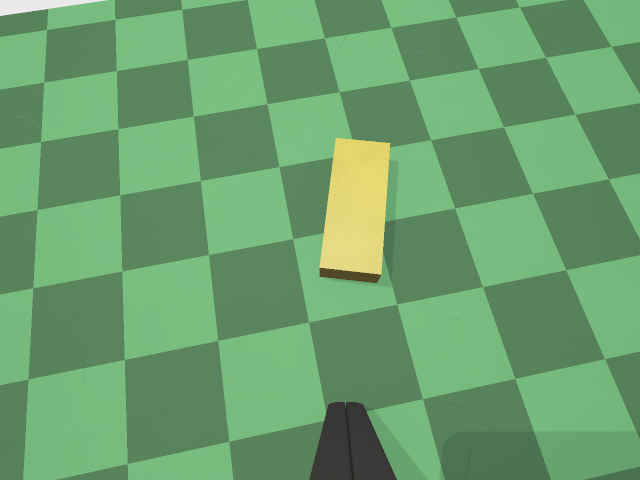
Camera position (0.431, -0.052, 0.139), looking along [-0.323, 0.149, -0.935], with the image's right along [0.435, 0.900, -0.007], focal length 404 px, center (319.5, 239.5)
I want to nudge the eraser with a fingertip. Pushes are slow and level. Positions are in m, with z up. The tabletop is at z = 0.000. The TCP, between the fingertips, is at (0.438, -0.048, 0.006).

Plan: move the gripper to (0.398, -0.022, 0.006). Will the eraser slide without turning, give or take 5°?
Yes.

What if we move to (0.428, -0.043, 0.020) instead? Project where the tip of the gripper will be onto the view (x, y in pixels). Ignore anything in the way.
(346, 370)
